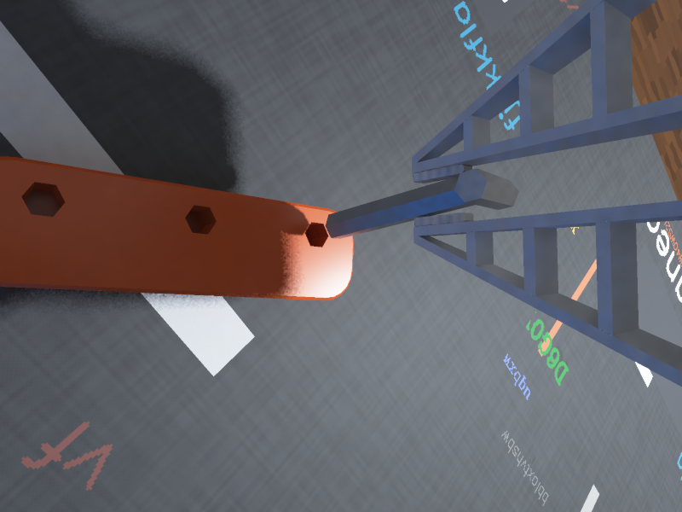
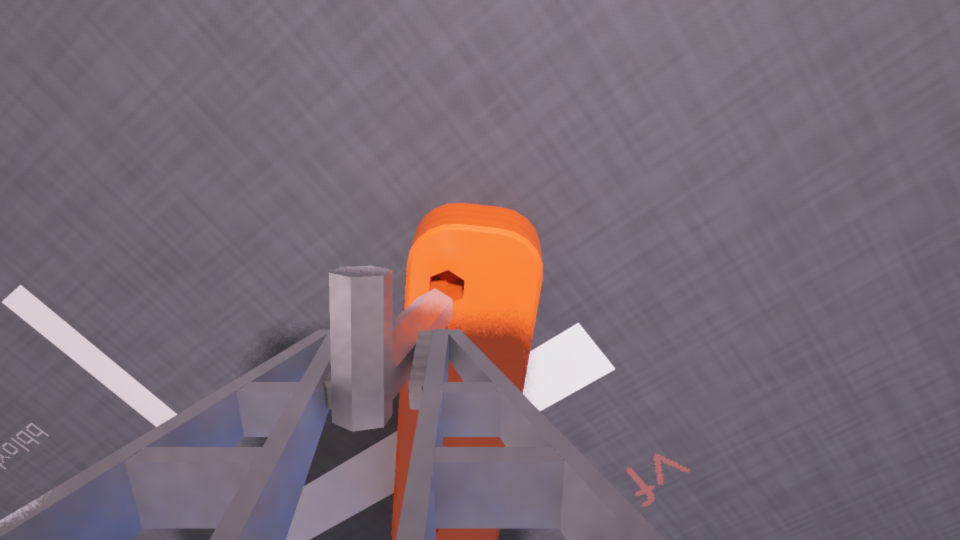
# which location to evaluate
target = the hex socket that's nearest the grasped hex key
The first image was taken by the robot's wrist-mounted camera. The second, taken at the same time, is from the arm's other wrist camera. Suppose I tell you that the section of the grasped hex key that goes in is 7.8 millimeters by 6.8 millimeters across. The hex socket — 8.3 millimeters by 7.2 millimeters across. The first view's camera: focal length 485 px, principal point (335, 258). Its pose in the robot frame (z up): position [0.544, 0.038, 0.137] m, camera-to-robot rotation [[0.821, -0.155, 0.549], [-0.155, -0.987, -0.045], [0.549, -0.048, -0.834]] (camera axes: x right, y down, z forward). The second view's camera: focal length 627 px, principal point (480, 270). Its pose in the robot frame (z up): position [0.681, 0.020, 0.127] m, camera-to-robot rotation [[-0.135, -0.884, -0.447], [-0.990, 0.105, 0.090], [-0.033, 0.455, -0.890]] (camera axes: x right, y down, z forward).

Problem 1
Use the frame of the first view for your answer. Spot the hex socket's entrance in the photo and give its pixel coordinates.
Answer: (316, 234)
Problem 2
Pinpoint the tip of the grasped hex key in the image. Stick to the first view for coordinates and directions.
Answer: (333, 227)
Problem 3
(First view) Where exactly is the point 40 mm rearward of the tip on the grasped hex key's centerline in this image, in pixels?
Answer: (461, 191)
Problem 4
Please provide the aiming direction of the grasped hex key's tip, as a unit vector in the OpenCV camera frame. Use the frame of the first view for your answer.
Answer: [-0.75, 0.16, 0.64]
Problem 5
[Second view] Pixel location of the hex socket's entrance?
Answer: (446, 287)
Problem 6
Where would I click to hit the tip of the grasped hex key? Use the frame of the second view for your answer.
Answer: (435, 307)
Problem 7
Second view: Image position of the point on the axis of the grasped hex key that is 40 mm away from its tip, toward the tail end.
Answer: (372, 378)
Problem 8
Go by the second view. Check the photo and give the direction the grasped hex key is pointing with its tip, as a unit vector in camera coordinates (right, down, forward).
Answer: [0.14, -0.18, 0.97]
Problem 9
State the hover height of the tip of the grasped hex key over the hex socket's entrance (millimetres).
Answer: 8.6 mm
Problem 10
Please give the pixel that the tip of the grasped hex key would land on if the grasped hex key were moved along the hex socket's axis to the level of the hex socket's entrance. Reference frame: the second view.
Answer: (439, 286)
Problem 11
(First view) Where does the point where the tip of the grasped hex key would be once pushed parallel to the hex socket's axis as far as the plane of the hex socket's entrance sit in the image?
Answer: (317, 230)
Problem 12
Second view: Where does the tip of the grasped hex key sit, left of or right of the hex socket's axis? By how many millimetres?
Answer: left, 1.4 mm
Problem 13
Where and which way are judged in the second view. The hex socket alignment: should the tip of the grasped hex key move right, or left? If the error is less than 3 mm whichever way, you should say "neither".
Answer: neither
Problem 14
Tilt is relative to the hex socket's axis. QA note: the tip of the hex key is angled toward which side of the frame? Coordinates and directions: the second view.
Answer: Right
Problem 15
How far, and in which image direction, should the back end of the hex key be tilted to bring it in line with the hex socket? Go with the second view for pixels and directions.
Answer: 9° to the right
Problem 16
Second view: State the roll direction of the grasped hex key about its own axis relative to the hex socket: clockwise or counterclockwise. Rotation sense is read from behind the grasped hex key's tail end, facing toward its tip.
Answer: counterclockwise
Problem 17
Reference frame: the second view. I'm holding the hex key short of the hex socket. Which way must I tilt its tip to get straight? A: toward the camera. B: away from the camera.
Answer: A
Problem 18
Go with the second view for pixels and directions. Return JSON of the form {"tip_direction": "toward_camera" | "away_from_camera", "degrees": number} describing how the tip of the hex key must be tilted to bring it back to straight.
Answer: {"tip_direction": "toward_camera", "degrees": 15}
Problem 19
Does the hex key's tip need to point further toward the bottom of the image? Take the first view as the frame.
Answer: No
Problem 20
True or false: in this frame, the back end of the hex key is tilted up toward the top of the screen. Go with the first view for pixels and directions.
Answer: True
